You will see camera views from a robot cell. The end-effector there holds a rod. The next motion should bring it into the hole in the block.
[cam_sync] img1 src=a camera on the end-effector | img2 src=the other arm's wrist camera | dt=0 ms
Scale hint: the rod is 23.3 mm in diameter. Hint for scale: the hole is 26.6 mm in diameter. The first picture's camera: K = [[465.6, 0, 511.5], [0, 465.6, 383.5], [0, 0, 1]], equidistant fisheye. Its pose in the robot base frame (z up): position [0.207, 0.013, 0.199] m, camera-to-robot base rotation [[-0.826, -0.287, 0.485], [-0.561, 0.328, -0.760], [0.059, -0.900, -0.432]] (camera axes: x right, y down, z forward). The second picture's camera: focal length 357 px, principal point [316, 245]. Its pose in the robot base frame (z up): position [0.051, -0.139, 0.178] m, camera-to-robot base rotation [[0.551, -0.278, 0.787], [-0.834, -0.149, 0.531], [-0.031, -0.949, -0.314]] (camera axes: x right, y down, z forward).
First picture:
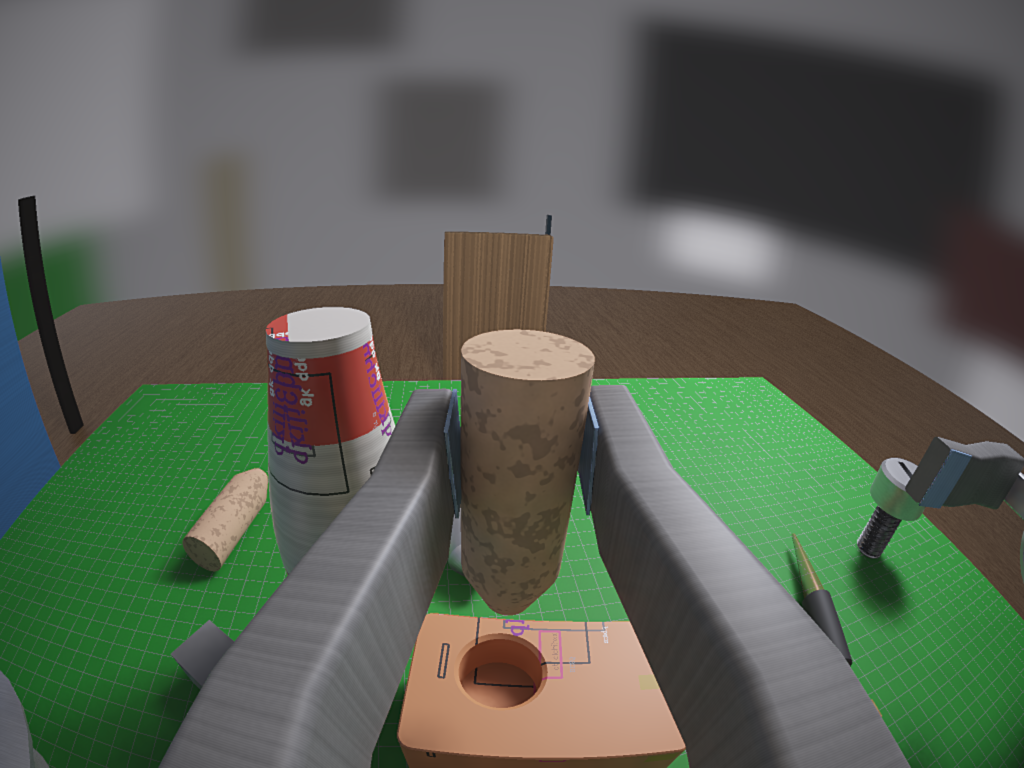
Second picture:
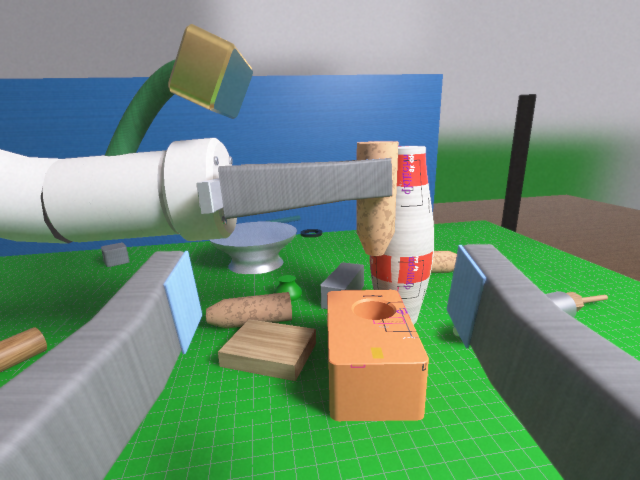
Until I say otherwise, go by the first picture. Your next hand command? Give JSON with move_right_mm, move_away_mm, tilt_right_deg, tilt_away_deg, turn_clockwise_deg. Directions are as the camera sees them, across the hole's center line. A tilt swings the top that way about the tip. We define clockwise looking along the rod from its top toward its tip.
{"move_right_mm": -0.1, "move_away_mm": 0.1, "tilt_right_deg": 0, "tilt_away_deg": 0, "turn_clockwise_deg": 0}
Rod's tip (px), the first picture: [507, 597]
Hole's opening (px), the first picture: [500, 670]
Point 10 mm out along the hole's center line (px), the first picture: [502, 654]
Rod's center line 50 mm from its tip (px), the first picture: [521, 432]
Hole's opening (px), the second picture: [373, 308]
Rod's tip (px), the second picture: [374, 252]
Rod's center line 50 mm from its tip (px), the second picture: [376, 171]
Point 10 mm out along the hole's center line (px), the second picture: [374, 294]
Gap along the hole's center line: 39.1 mm
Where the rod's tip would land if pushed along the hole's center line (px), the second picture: [373, 308]
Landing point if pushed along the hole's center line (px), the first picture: [501, 670]
